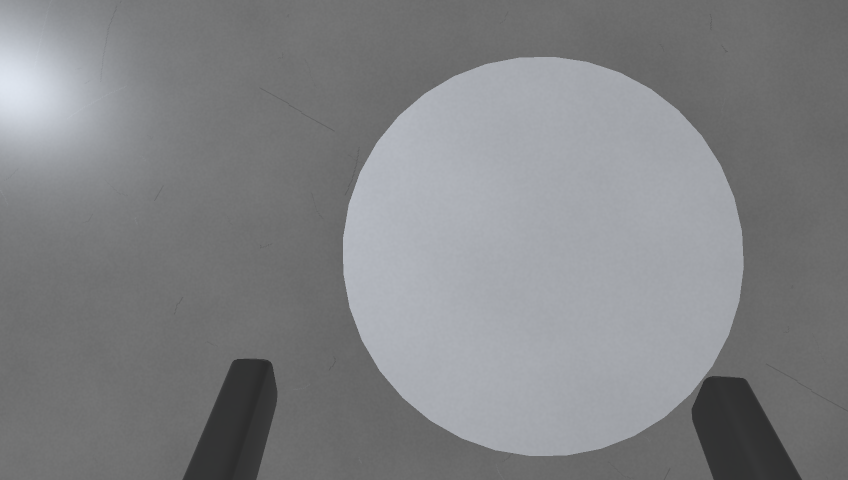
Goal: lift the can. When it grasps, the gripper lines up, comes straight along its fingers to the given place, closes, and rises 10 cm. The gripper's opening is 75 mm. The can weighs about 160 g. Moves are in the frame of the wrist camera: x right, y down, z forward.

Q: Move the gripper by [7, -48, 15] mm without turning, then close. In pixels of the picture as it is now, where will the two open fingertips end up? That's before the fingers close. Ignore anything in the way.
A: [328, 126] and [700, 137]

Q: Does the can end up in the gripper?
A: No.

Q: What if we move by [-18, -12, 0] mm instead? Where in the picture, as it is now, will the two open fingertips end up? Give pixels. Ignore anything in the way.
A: [172, 311] and [593, 326]

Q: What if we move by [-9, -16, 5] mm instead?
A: [231, 287] and [635, 301]
